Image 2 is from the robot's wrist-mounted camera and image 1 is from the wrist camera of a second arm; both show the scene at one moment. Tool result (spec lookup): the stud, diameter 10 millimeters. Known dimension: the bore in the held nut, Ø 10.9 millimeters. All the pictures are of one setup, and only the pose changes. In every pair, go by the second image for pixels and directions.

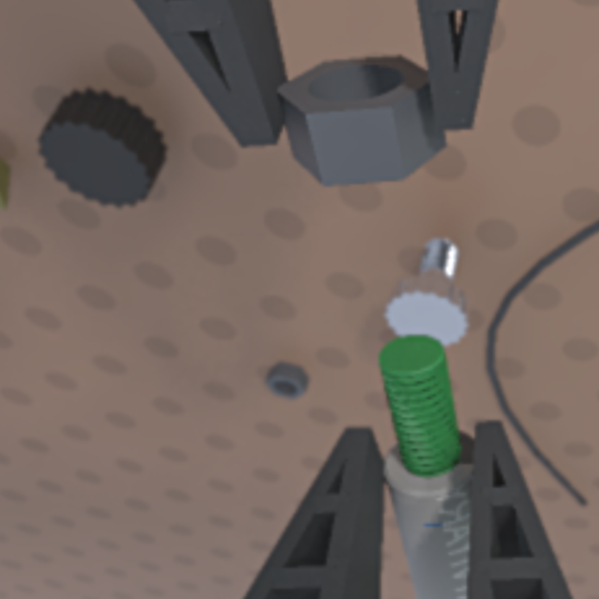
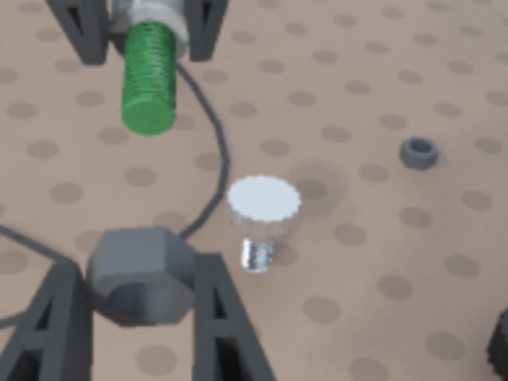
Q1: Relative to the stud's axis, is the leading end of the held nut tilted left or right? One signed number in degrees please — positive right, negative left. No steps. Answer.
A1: 0

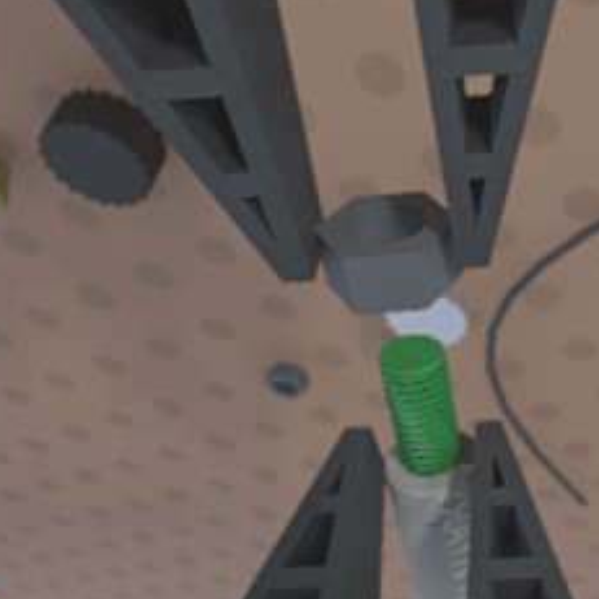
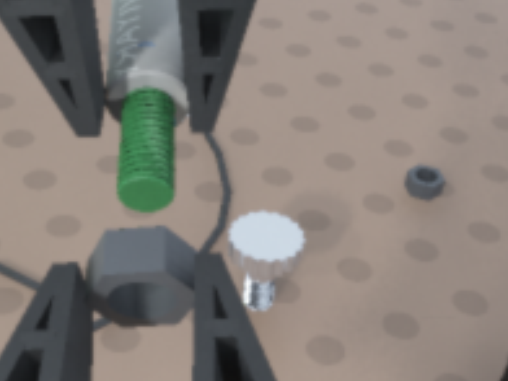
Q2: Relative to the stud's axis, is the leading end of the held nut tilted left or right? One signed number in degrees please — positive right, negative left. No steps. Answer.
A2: 0

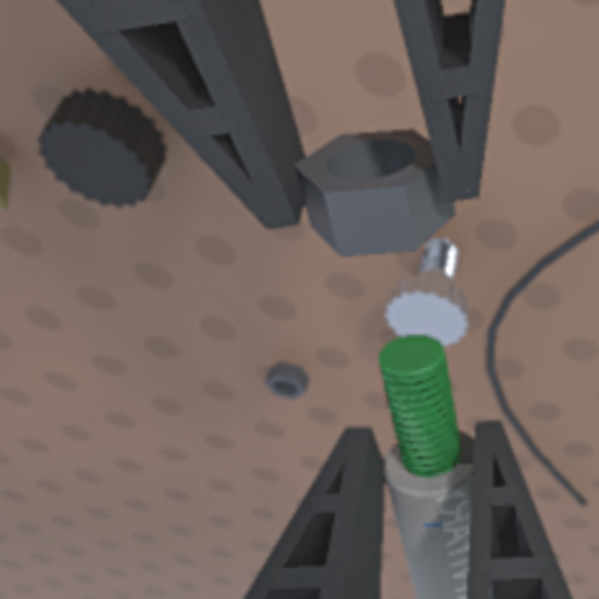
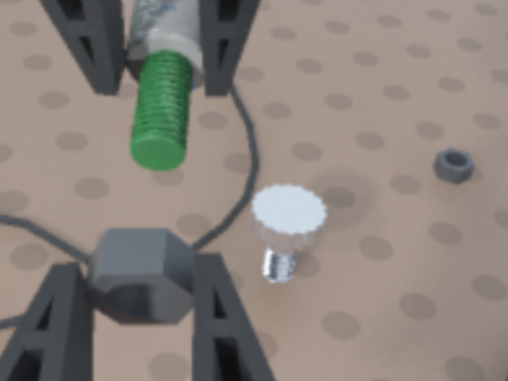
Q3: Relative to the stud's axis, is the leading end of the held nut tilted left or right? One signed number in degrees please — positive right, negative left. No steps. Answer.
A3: 0

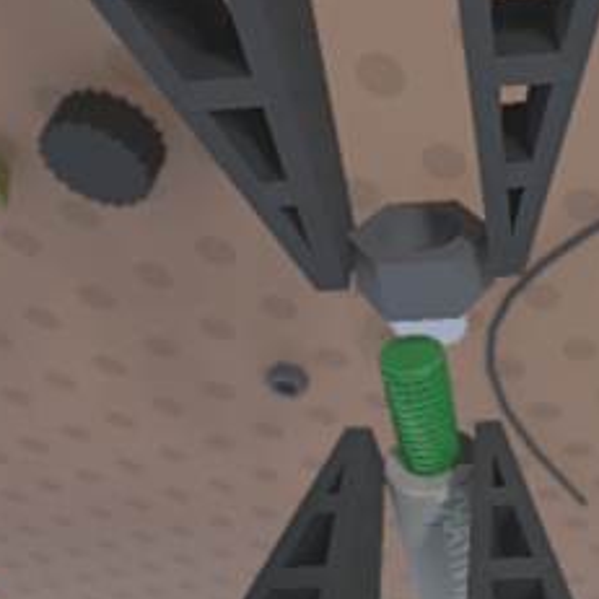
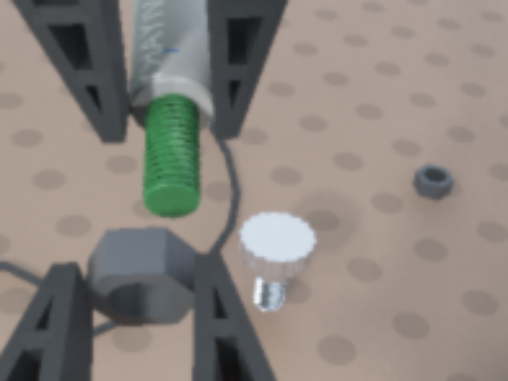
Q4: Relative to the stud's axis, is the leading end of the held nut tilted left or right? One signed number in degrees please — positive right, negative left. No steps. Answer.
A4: 1
